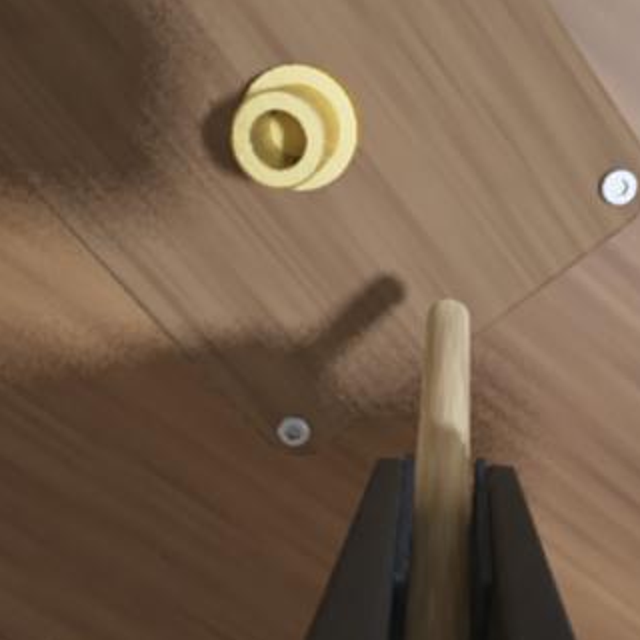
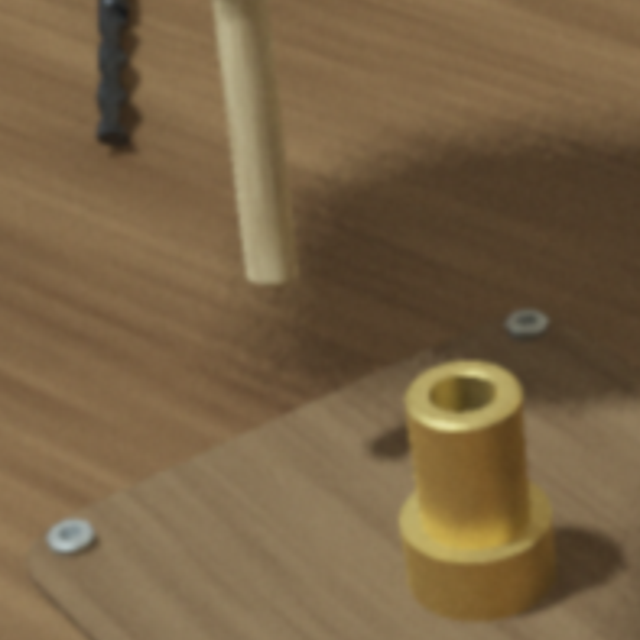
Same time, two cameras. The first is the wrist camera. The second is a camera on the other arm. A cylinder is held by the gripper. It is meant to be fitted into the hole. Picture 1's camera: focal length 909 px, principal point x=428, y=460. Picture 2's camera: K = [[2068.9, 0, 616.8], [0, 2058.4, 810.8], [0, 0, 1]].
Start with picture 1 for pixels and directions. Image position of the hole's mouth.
x=278, y=140
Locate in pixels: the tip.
x=448, y=315
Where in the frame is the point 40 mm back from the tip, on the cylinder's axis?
x=440, y=545
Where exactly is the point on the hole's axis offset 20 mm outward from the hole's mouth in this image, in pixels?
x=240, y=161
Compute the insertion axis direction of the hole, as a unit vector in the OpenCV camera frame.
[0.03, -0.42, 0.91]
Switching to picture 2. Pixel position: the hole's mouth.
x=463, y=392
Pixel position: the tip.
x=274, y=281
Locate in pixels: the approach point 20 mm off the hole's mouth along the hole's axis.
x=442, y=196
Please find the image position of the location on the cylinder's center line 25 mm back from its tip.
x=242, y=18
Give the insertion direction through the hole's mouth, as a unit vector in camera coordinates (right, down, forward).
[0.03, 0.70, 0.71]
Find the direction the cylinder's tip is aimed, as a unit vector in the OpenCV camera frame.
[0.03, 0.85, 0.53]
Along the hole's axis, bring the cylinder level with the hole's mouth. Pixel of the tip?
x=275, y=287
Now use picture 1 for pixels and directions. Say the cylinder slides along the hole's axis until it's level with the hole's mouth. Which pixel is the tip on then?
x=448, y=314
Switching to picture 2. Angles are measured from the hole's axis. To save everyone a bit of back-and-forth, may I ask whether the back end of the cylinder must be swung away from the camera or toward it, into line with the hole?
Toward
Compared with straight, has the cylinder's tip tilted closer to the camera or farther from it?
Closer to the camera.
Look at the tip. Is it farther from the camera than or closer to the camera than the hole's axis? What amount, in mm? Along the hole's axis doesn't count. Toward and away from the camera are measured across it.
Farther, 22.4 mm
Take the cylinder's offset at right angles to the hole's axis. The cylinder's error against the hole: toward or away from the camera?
Away
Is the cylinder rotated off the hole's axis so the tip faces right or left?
Left
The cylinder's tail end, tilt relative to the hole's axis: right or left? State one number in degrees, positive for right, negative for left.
+2.4
